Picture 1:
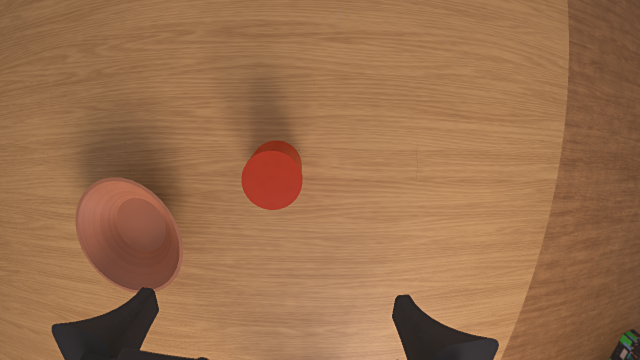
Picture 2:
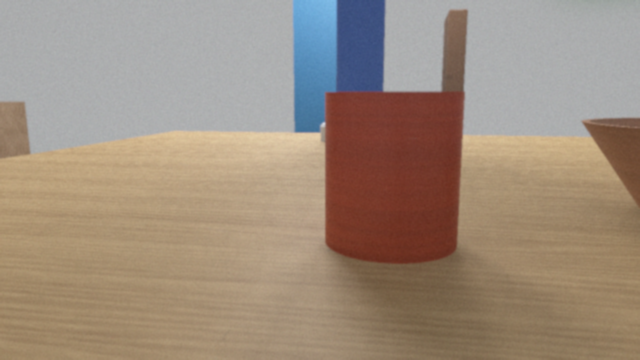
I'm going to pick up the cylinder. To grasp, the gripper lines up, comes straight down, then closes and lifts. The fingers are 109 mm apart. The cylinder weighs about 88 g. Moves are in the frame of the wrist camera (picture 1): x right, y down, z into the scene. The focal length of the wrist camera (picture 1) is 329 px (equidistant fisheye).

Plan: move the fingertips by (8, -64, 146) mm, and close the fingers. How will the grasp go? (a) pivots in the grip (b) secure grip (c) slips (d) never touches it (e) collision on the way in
b

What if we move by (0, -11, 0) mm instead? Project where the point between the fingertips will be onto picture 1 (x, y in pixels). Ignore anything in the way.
(272, 286)

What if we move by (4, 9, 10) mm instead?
(284, 317)

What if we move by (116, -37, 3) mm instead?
(515, 219)

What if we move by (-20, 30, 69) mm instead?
(259, 310)
